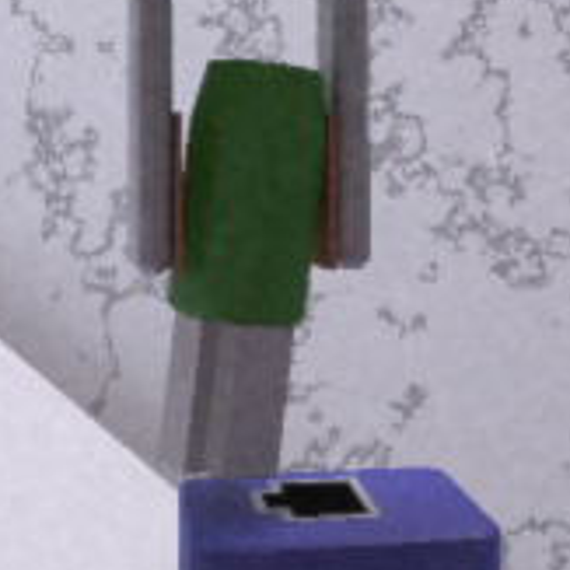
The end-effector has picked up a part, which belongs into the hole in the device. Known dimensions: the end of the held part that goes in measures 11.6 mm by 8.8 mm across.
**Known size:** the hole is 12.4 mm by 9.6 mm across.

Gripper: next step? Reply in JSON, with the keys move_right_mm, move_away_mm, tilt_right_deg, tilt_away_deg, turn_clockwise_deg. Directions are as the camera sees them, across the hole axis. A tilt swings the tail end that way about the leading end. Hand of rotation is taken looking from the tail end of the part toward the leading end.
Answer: {"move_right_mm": 10.6, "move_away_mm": -0.6, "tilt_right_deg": -7, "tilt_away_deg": -1, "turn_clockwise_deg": 30}
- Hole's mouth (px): x=322, y=498
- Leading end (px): x=216, y=465
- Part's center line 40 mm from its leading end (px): x=264, y=70
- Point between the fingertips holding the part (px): x=248, y=268
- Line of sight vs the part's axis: 77°
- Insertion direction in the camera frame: [0.00, 1.00, -0.02]
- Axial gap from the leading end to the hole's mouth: 3.3 mm
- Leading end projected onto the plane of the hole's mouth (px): x=216, y=498
